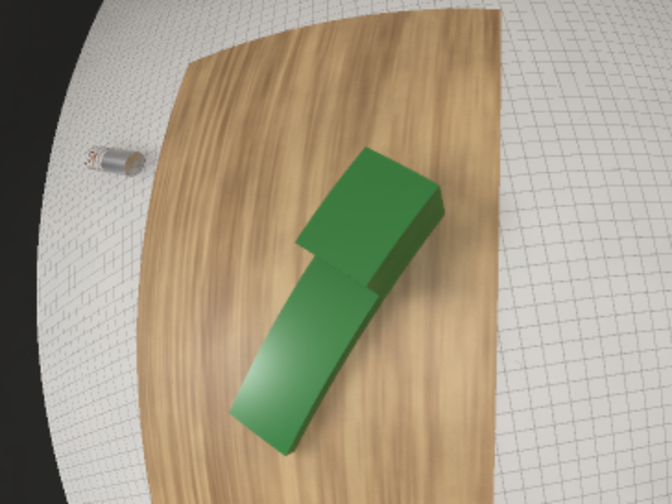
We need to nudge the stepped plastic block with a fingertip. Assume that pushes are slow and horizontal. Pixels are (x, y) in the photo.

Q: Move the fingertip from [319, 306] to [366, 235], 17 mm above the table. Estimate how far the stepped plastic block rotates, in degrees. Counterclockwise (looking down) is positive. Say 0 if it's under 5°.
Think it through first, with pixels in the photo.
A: In the photo, it goes mostly up.
The center of mass is at [344, 273].
The push's line passes through the center of mass.
Pushing up, through the center of mass, slides it with almost no turn.
Answer: 0
